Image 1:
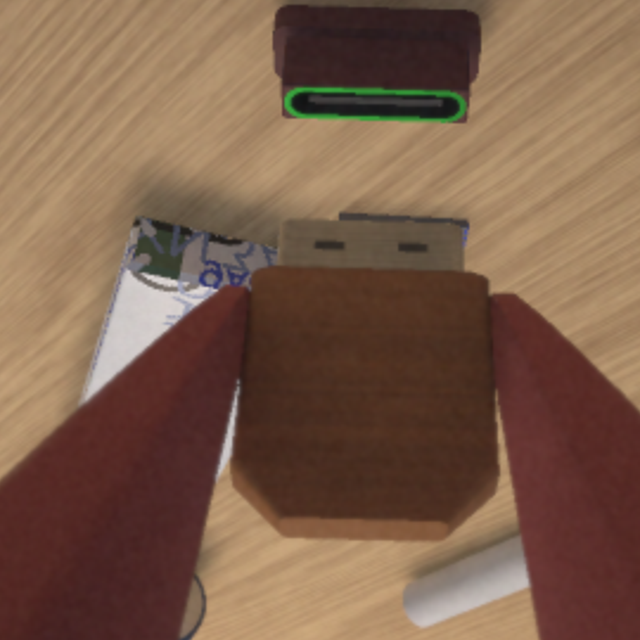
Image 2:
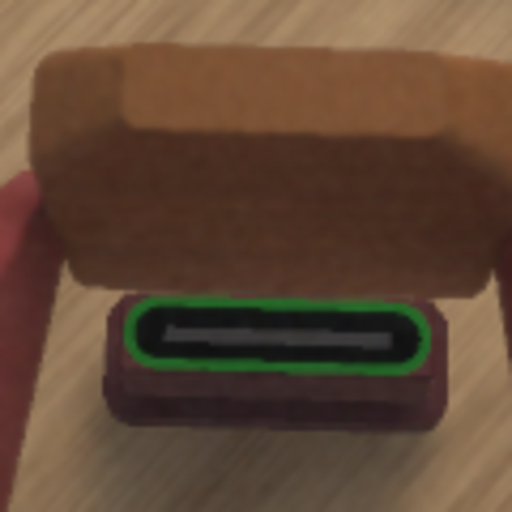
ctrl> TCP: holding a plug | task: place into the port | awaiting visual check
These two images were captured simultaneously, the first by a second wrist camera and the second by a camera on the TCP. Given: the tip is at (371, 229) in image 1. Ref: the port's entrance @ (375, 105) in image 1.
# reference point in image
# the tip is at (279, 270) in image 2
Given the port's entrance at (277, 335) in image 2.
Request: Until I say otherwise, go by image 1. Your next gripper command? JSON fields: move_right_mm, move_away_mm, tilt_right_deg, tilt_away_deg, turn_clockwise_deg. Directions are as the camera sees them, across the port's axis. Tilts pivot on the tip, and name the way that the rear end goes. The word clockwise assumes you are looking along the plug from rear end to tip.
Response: {"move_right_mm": 0.0, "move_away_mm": 0.1, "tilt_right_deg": 0, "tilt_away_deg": 0, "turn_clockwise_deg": 0}
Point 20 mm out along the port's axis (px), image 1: (372, 207)
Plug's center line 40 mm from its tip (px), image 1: (363, 507)
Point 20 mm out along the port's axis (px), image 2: (279, 281)
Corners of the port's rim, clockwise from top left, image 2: (137, 304), (418, 312), (418, 366), (135, 358)
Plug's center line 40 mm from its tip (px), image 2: (284, 104)
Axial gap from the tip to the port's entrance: 24.0 mm
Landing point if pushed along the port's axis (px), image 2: (277, 336)
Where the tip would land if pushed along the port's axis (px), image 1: (375, 104)
